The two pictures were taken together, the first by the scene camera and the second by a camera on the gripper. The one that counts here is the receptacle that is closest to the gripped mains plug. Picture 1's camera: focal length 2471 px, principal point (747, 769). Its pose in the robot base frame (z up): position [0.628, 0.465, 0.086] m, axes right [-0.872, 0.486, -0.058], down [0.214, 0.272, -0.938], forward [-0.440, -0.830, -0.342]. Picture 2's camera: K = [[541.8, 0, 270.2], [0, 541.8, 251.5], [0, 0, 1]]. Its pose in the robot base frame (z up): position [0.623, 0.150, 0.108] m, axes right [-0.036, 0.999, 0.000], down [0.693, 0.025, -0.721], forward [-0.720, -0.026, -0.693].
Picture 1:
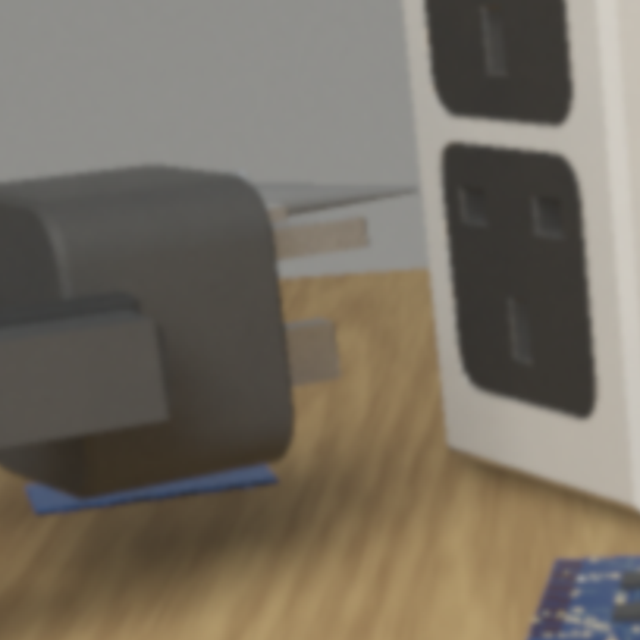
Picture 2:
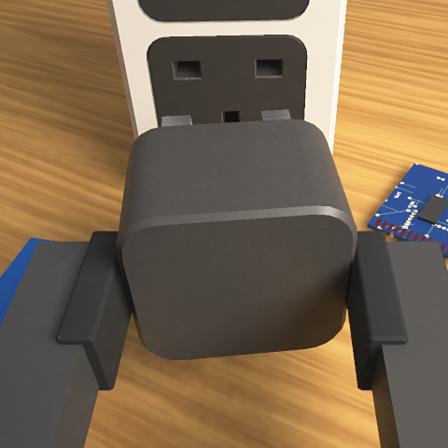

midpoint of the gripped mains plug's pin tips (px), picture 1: (326, 293)
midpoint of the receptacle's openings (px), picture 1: (515, 278)
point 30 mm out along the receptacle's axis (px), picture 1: (325, 308)
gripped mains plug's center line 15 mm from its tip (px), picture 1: (227, 309)
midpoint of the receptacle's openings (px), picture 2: (229, 101)
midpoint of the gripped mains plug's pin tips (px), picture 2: (228, 155)
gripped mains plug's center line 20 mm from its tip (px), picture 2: (233, 207)
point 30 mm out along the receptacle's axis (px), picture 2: (229, 162)
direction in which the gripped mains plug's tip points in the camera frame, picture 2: [-0.11, -0.69, 0.72]
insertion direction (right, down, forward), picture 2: [-0.05, -0.69, 0.72]
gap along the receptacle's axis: 29.6 mm
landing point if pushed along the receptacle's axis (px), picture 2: (229, 95)
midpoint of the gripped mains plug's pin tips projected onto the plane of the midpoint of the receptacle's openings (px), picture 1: (514, 265)
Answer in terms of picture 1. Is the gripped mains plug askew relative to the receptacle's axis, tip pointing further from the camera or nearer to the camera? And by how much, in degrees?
3° further
